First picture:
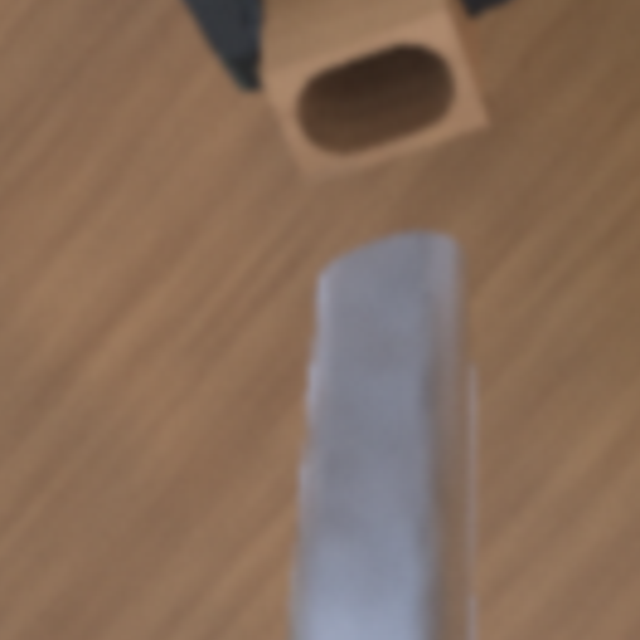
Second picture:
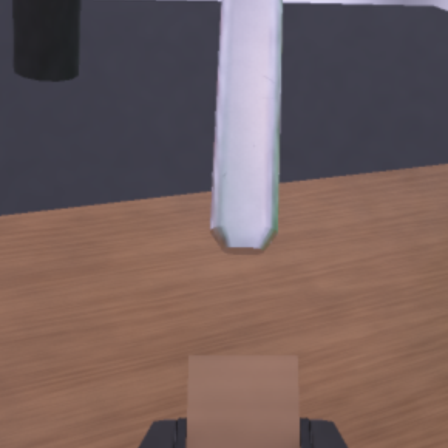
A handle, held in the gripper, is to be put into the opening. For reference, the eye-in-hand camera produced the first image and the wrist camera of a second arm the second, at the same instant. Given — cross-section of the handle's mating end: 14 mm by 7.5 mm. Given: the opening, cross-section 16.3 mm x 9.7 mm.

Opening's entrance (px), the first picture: (375, 100)
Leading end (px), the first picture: (395, 258)
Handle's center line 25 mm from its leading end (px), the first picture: (389, 404)
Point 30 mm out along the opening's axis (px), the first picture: (379, 249)
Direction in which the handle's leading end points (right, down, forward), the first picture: [0.03, -0.59, 0.81]
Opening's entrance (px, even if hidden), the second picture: (243, 363)
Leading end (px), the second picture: (243, 251)
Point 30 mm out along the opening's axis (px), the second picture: (243, 216)
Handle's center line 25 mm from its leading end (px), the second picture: (247, 141)
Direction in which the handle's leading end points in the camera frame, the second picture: [-0.03, 0.95, -0.32]
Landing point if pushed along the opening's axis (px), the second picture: (243, 368)
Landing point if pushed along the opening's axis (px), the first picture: (390, 138)
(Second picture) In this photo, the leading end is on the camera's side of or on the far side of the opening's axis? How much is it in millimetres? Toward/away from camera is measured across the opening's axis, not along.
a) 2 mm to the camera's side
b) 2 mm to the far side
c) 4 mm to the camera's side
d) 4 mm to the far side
d
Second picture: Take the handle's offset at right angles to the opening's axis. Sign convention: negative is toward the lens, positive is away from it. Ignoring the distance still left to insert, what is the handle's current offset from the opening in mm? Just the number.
4
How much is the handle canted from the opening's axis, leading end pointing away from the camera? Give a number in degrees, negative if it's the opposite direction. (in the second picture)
2
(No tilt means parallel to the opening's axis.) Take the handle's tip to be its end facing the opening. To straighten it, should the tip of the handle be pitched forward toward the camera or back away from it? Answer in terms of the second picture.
The tip should be pitched forward toward the camera.
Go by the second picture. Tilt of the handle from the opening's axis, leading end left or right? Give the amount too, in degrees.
2 degrees left
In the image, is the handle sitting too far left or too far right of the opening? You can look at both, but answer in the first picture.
Right
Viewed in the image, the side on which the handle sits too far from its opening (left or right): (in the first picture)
Right
